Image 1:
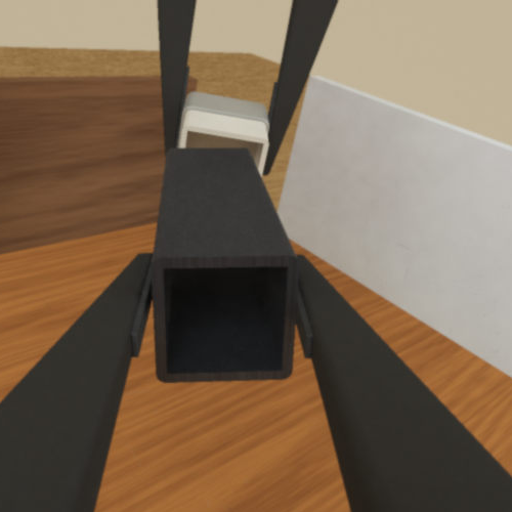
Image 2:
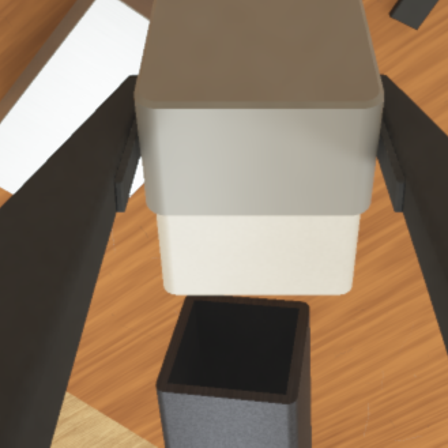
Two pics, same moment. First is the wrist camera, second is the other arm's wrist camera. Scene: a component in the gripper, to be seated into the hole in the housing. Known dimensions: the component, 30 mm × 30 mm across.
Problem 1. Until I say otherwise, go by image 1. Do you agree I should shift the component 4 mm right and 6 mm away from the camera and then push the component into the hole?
No. Swing the component's tail end 4 degrees left and 8 degrees away from the camera, pivoting on its tip. Twist it 9 degrees clockwise, as seen from its tail end. Then make that move, and guide it straight in.
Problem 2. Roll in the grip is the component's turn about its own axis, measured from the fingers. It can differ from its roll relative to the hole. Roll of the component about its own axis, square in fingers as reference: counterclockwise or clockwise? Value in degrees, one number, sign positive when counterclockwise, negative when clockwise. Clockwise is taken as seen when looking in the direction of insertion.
0
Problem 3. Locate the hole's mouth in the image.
(219, 172)
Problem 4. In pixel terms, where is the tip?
(208, 188)
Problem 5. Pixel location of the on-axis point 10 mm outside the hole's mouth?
(219, 182)
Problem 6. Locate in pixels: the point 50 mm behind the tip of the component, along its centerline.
(214, 239)
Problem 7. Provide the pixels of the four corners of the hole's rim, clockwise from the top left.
(187, 130), (263, 143), (249, 211), (177, 200)
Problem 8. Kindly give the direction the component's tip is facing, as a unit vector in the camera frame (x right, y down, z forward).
[-0.06, -0.40, 0.92]
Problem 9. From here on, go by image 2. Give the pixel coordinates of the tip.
(236, 343)
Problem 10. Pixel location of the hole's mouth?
(257, 225)
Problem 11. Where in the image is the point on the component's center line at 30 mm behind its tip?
(243, 435)
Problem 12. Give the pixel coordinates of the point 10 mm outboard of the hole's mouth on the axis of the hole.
(257, 258)
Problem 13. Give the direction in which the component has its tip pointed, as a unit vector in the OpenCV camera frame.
[-0.05, -0.88, -0.47]
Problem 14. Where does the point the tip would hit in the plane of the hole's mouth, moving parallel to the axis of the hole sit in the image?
(234, 247)
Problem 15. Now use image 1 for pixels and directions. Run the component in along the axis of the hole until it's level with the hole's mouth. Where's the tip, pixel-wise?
(211, 157)
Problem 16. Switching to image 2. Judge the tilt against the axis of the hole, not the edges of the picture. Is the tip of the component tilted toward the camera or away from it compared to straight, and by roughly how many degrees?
Away from the camera, 8°
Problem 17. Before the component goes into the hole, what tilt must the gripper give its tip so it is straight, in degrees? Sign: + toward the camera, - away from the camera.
+8°
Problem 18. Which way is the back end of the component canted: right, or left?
It's canted right.
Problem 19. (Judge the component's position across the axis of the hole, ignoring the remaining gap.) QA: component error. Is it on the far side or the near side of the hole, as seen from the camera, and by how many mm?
Near side, 6 mm
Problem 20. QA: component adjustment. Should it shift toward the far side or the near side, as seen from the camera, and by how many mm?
Far side, 6 mm
